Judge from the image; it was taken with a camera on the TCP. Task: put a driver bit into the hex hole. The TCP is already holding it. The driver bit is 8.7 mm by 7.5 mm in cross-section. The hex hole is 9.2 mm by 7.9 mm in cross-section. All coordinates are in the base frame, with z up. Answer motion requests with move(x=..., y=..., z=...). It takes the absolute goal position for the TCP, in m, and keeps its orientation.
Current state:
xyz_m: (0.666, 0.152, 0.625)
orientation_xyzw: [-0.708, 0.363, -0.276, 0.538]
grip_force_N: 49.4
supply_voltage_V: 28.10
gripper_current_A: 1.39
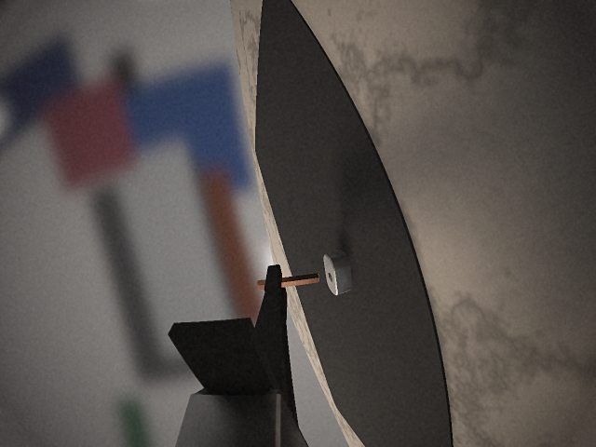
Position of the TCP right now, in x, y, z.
(0.666, 0.152, 0.625)
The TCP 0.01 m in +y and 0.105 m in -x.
move(x=0.561, y=0.162, z=0.625)
